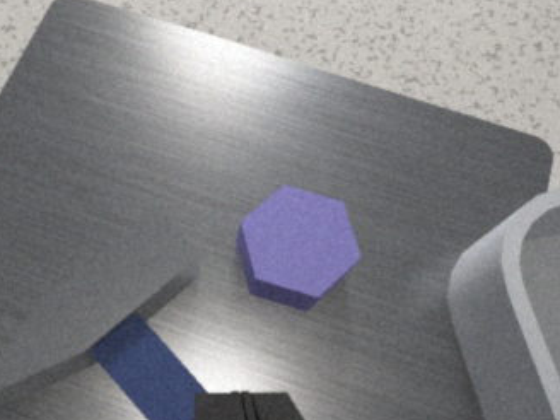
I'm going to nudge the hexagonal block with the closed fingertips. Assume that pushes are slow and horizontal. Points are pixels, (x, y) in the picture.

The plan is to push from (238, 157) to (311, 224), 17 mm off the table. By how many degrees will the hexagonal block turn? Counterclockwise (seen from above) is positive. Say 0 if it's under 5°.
-38
